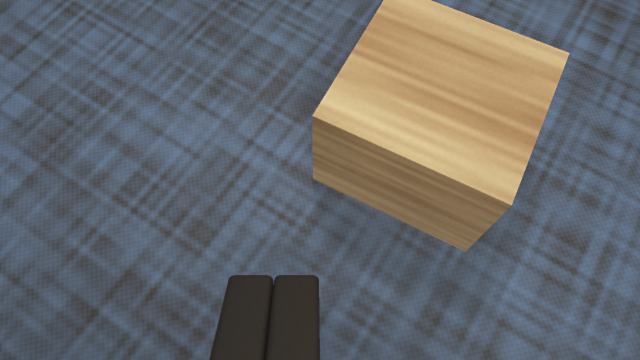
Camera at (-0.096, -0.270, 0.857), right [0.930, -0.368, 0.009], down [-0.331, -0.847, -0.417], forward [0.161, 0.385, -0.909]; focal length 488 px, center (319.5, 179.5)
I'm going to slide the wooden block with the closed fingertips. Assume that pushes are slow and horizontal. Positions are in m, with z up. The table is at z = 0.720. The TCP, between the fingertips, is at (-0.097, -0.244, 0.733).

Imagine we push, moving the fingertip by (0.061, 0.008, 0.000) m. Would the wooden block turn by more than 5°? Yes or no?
Yes
